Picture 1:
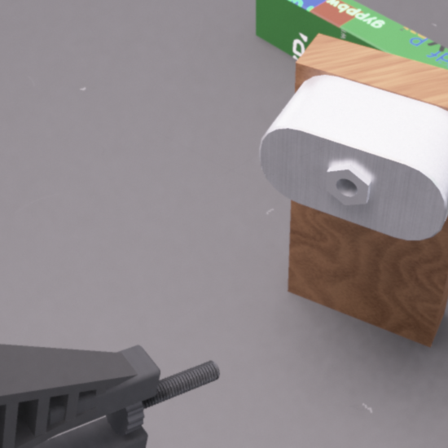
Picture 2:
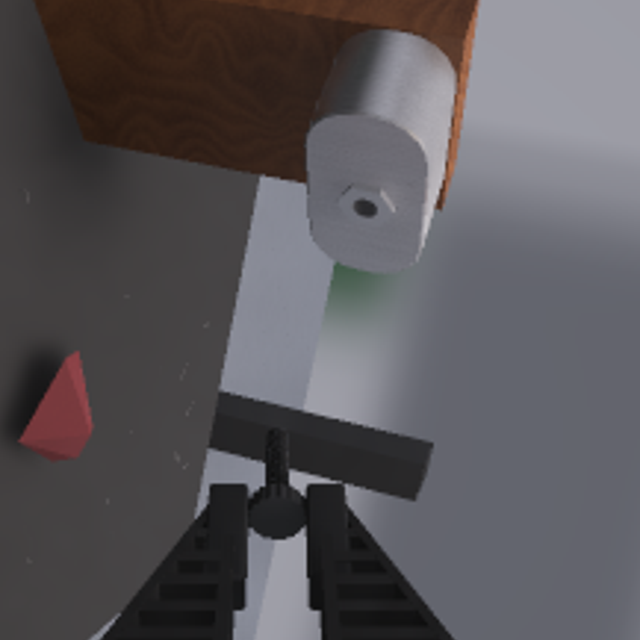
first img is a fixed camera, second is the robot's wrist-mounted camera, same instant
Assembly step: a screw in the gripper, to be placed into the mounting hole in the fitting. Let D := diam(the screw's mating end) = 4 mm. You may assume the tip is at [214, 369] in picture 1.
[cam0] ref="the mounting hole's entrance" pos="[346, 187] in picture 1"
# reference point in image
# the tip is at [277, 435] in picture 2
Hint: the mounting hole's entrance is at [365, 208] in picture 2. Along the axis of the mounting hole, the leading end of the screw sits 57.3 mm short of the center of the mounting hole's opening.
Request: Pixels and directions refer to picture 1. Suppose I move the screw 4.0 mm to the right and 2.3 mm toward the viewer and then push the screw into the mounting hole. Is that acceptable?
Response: Not yet. Swing the screw's rear end 31.2° to the right and 9.7° away from the viewer, pivoting on its tip. Then make that move, and push it straight in.

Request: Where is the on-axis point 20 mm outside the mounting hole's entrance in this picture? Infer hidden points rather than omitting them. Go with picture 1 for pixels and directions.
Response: [312, 244]

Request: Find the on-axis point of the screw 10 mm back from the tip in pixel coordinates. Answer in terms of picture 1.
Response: [170, 387]

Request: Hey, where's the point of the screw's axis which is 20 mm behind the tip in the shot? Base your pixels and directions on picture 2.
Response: [277, 510]

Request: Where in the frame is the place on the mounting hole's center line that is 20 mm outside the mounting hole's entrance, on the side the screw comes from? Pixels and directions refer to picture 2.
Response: [339, 285]

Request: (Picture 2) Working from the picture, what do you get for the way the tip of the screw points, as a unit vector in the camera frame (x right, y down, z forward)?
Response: [0.00, -0.61, 0.79]

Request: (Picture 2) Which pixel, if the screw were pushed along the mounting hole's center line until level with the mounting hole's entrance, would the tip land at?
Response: [361, 193]

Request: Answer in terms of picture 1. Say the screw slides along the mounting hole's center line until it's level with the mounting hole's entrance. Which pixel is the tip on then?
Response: [329, 184]

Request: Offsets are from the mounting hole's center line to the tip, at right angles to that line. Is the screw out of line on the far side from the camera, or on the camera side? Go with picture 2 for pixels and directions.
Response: On the camera side, 4.2 mm.
